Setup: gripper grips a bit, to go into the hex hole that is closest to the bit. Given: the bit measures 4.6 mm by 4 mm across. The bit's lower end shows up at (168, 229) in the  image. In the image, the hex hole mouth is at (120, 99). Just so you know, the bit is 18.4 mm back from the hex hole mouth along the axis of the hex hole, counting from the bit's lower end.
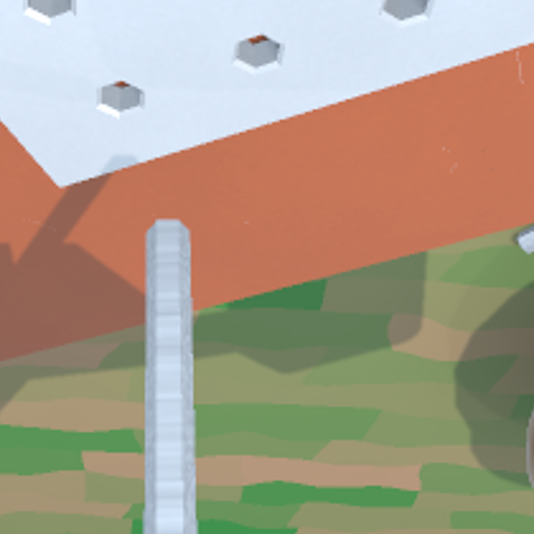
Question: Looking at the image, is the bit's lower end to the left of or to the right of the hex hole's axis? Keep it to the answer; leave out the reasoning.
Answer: right
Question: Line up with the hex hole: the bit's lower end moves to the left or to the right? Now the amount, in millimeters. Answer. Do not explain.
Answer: left, 6 mm
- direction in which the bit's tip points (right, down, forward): [-0.03, -0.74, 0.67]
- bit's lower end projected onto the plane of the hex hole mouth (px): (169, 105)
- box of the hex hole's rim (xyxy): [100, 85, 140, 114]
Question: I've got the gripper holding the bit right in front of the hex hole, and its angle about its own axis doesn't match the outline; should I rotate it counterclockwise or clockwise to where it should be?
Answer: Rotate it 24° counterclockwise.
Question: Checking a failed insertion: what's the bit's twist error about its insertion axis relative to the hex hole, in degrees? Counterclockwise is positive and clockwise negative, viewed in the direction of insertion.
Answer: -24°
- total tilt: 1°
